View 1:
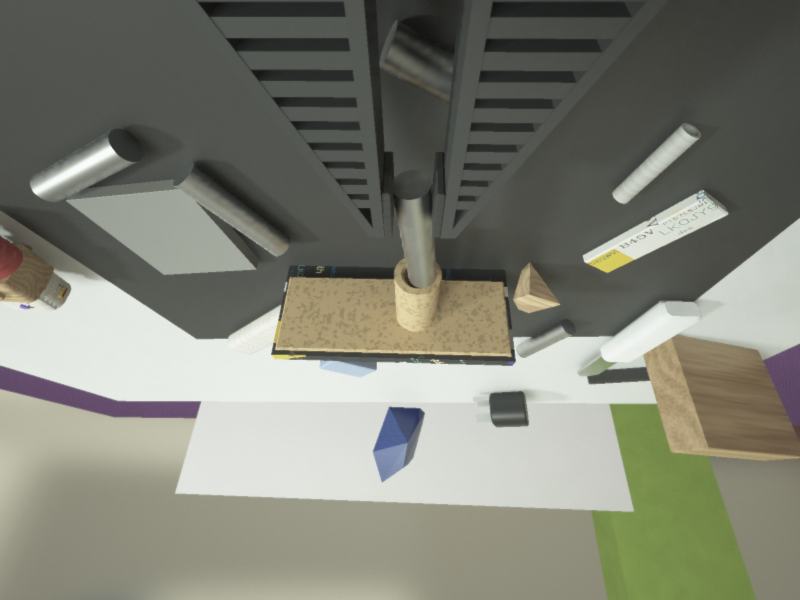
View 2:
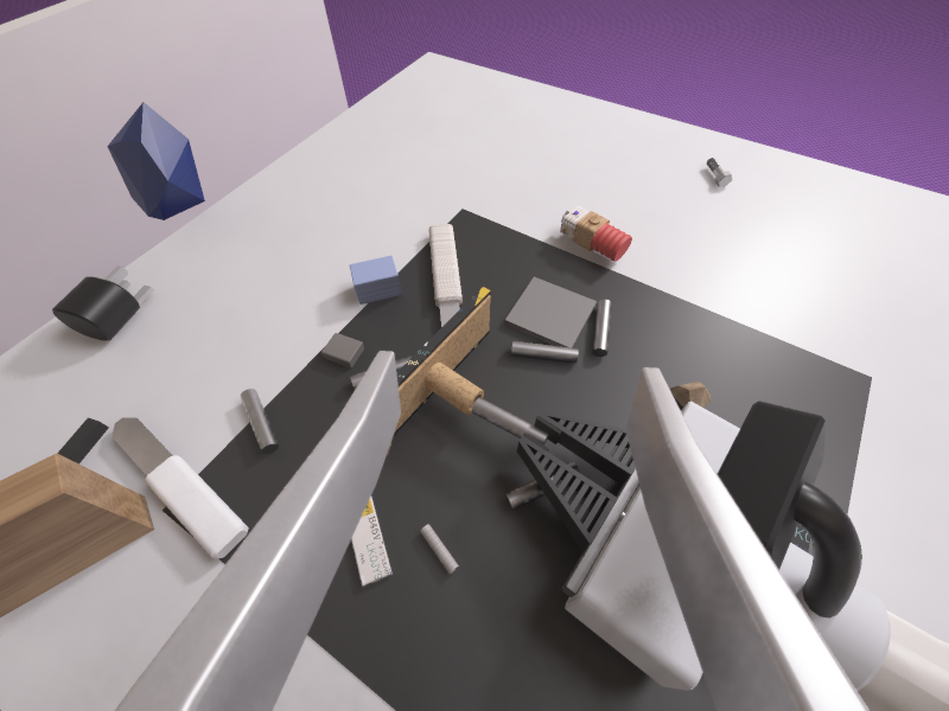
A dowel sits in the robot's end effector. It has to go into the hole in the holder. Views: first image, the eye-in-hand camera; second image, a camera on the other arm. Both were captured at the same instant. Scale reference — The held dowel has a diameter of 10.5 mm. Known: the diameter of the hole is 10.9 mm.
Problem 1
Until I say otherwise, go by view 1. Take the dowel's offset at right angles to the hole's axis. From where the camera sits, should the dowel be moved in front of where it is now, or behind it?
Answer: behind
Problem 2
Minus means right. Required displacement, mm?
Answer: 1.8 mm
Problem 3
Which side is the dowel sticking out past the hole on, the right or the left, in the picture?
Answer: right
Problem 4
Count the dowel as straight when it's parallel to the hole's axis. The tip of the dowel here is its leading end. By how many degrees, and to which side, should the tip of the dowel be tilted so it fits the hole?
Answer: 6° to the left
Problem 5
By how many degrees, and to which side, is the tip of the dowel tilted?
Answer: 6° to the right
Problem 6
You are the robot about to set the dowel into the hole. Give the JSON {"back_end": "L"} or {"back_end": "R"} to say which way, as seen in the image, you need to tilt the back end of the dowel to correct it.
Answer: {"back_end": "R"}
